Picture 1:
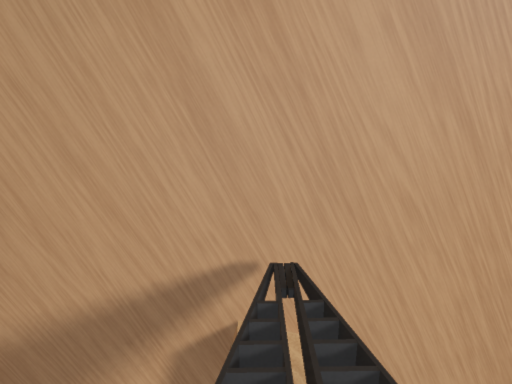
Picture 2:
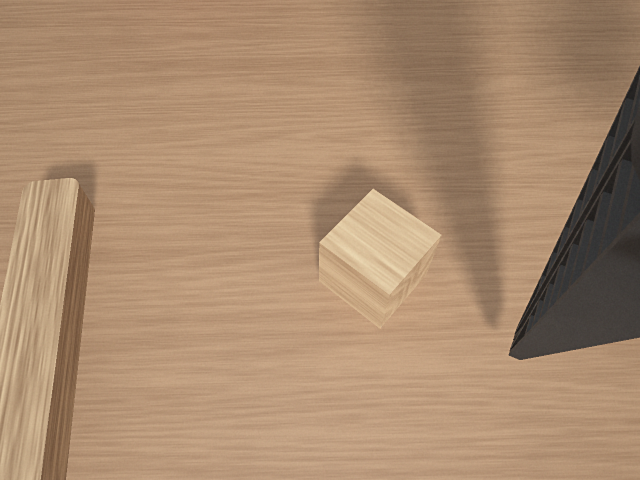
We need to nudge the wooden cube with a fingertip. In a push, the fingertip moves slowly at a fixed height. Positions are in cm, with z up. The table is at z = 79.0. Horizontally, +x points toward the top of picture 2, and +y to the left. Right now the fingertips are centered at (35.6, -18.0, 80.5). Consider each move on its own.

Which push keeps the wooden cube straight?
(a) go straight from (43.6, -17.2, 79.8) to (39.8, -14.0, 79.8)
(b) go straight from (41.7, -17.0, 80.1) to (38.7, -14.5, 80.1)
(a)

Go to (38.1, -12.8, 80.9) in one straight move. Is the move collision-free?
No

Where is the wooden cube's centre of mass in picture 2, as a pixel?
(376, 259)

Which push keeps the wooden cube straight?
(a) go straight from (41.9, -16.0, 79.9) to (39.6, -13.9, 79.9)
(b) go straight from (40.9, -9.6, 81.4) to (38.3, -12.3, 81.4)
(a)

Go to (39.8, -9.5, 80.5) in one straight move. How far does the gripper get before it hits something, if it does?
About 3.8 cm
